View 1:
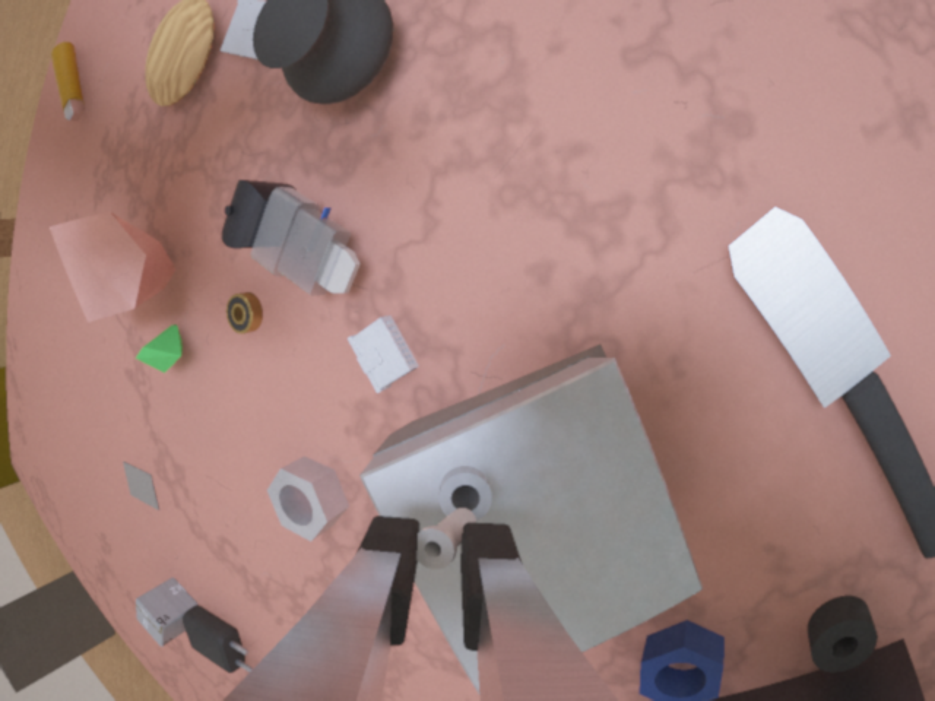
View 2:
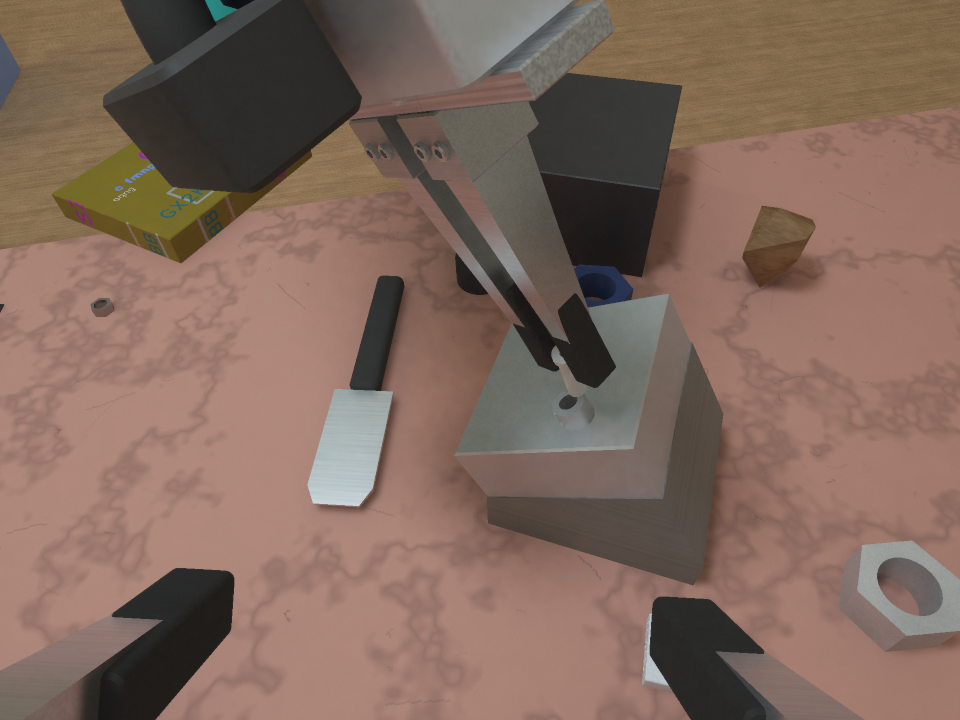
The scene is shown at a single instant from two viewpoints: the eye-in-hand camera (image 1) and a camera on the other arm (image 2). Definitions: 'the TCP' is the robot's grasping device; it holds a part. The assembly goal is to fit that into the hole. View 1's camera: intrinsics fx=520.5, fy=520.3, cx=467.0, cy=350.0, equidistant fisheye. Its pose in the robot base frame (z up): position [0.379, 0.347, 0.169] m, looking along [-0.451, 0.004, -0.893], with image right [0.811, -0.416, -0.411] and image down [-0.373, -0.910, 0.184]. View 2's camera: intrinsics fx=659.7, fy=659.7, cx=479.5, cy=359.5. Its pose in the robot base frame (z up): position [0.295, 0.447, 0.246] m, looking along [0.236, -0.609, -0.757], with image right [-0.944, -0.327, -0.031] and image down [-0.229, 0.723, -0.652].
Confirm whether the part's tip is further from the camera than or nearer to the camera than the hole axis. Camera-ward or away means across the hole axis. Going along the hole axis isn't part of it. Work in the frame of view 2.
Further
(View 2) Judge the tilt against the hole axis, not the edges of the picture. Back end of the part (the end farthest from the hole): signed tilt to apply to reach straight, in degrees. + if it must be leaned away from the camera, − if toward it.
16°
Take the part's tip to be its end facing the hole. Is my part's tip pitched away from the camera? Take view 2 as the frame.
Yes.
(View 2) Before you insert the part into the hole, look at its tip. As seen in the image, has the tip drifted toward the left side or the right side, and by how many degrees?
The left side, 7 degrees
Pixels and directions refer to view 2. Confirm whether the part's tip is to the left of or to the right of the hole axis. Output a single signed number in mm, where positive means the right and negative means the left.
+4.7
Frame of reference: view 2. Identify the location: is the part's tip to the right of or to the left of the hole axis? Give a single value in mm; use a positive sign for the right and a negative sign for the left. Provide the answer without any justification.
+4.7
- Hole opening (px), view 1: (465, 498)
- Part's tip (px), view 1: (463, 521)
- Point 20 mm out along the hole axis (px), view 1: (468, 526)
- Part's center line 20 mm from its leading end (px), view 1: (433, 548)
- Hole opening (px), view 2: (568, 401)
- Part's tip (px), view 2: (577, 389)
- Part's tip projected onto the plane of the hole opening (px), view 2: (578, 391)
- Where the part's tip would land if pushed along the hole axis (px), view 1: (462, 519)
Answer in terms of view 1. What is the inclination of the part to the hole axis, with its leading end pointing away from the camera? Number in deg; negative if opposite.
+3
